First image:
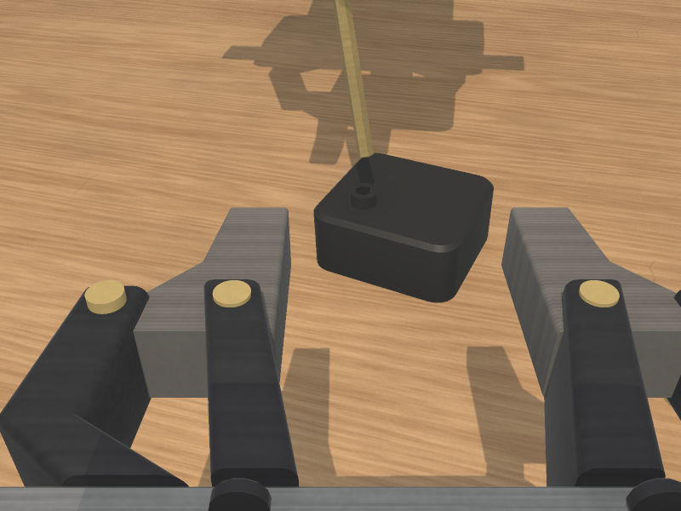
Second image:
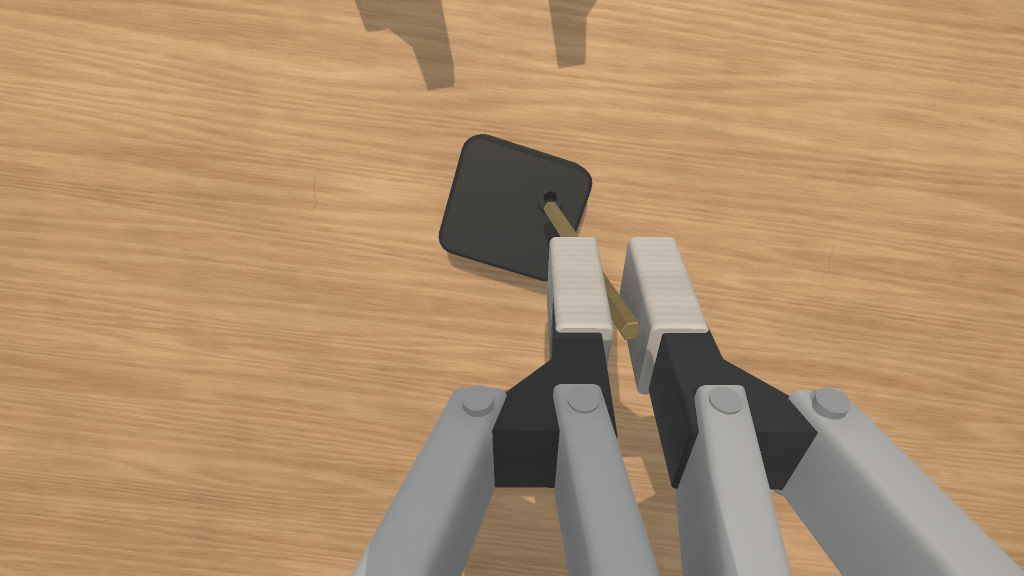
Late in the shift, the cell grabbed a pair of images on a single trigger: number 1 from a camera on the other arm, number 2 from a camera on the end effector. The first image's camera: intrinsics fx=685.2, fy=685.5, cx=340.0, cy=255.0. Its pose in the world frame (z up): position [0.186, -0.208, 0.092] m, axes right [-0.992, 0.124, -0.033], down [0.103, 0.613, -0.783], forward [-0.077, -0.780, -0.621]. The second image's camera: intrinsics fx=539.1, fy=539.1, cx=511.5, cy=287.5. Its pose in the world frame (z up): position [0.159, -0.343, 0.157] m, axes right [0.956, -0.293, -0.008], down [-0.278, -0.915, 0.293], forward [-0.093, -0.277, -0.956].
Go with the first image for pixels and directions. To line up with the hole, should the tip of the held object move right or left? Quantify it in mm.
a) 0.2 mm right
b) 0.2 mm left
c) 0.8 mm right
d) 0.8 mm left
d
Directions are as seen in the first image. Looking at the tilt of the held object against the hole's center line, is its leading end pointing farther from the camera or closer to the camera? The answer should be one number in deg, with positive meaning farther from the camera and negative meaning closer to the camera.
-13
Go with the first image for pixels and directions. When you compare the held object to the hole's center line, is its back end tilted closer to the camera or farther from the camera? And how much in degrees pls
Farther, 13°
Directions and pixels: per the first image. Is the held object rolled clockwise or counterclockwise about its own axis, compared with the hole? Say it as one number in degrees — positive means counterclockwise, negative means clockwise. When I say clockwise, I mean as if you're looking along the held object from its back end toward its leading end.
+17
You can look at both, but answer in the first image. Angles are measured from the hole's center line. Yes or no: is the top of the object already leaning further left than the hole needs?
yes
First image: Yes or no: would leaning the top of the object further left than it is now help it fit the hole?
no
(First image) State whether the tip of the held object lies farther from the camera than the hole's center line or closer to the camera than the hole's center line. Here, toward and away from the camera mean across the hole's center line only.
Farther
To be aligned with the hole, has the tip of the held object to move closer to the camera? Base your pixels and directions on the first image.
Yes
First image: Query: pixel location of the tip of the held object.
(365, 155)
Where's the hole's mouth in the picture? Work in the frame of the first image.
(363, 190)
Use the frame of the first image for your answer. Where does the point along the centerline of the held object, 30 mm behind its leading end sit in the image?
(348, 42)
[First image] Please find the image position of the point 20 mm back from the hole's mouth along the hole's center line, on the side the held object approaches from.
(362, 126)
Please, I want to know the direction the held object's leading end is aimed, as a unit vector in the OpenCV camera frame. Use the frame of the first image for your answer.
[0.17, 0.89, 0.42]
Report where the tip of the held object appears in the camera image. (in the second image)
(550, 207)
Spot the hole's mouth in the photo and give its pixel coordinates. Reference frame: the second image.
(550, 198)
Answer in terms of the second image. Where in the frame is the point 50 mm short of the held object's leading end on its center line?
(602, 287)
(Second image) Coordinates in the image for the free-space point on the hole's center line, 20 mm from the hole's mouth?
(554, 207)
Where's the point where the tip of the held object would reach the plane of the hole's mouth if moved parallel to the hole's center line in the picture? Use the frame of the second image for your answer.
(548, 202)
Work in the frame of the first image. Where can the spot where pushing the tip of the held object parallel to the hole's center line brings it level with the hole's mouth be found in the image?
(366, 187)
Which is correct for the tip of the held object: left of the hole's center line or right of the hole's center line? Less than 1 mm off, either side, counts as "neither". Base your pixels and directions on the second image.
neither
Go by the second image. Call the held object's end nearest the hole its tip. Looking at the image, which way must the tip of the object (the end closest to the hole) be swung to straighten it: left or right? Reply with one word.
right
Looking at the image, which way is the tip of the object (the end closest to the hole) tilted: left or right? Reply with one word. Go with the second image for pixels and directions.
left
